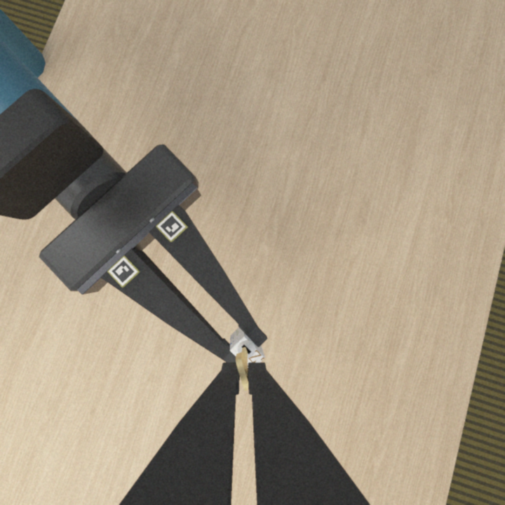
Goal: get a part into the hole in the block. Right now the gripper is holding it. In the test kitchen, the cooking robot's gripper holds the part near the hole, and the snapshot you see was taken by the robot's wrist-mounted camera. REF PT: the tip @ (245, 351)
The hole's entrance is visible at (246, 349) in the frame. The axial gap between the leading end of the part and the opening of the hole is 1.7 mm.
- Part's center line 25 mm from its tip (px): (244, 361)
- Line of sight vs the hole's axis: 20 degrees
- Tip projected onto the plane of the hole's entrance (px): (245, 350)

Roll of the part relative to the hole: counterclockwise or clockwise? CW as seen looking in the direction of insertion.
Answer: Clockwise

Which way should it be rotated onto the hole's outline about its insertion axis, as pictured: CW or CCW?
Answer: CCW

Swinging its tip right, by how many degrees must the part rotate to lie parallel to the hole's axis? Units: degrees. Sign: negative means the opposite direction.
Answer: -3

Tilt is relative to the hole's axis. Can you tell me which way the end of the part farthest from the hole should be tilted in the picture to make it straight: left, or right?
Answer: Right

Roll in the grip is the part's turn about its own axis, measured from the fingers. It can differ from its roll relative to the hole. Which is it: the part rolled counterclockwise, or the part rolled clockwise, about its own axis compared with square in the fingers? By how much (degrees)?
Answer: 18 degrees counterclockwise

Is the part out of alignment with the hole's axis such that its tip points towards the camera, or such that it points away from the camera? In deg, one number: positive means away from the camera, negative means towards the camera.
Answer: 7

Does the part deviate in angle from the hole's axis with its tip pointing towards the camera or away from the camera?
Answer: Away

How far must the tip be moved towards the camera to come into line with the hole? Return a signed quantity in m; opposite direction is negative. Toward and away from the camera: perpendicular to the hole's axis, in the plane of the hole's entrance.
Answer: 0.001
